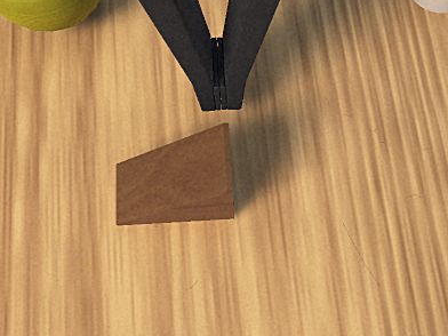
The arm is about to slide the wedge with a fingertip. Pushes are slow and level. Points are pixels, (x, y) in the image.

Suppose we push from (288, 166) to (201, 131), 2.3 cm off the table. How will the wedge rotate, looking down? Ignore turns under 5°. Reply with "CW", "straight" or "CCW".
CCW
